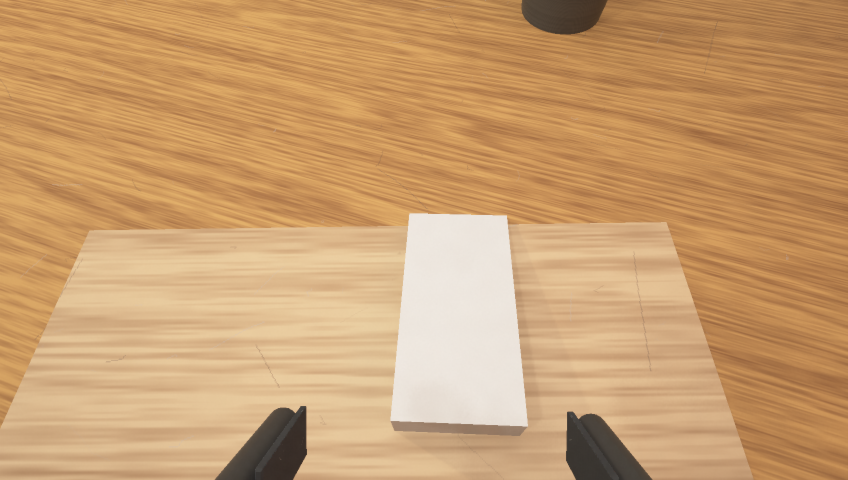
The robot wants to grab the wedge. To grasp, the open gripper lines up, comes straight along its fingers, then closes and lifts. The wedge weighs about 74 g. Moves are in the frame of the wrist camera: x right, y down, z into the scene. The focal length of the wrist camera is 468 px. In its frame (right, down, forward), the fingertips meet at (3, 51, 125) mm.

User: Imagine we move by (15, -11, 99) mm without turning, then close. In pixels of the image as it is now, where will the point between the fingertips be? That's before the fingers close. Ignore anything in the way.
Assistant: (461, 324)

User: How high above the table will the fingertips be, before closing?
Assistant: 12 mm

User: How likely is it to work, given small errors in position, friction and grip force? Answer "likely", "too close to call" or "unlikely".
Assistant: likely

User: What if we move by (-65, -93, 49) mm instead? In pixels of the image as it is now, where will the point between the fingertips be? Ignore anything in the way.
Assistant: (256, 127)

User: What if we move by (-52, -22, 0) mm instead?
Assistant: (238, 352)

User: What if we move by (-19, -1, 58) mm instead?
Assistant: (384, 370)

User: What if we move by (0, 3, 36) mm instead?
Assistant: (431, 399)
